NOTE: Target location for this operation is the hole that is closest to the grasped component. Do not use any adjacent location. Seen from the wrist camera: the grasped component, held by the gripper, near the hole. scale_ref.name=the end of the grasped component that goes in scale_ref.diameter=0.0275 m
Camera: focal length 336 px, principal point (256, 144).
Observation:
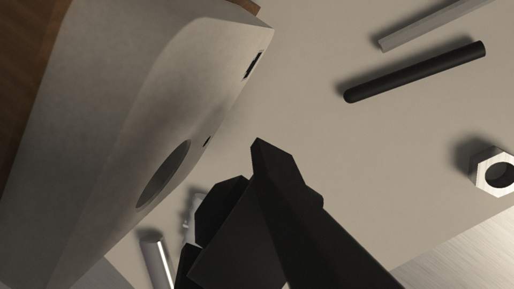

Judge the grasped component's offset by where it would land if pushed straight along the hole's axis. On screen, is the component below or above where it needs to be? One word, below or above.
above

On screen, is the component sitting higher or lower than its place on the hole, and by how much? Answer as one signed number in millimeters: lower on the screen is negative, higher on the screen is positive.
+1.2 mm

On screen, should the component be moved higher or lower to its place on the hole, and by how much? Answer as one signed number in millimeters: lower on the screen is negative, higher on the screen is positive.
-1.2 mm
